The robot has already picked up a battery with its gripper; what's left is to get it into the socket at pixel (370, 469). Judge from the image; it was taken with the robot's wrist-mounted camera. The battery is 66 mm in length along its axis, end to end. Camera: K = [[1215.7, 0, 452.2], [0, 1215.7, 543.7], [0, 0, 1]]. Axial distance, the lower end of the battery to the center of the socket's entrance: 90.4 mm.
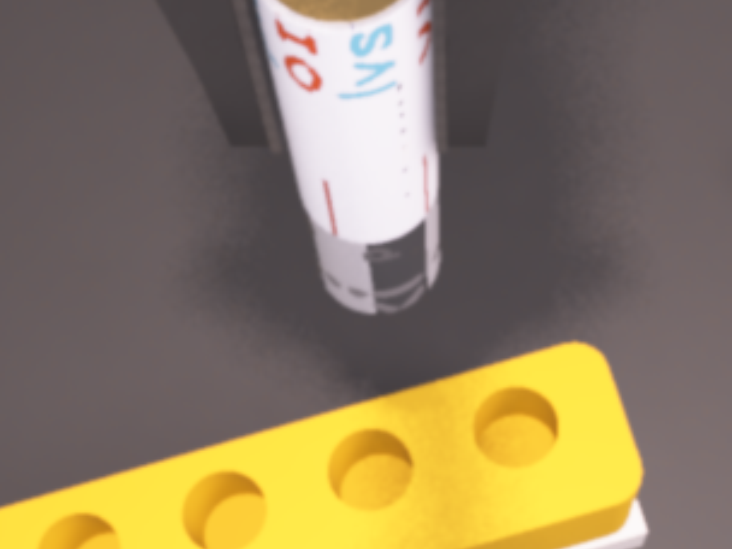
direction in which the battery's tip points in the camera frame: [0.00, 0.24, 0.97]
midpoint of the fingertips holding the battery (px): (359, 118)
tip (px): (378, 258)
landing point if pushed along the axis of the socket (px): (429, 447)
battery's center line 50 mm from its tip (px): (351, 46)
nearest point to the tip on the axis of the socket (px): (290, 291)
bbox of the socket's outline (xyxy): [327, 428, 412, 511]

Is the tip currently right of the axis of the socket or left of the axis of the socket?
right

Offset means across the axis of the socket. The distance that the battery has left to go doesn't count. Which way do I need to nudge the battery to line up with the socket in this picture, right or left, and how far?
Left, 14 mm

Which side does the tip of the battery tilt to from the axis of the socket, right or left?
left

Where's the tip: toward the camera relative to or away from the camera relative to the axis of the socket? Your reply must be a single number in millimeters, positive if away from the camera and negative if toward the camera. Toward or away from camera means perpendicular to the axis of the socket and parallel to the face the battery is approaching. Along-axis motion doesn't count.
0
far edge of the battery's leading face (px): (359, 206)
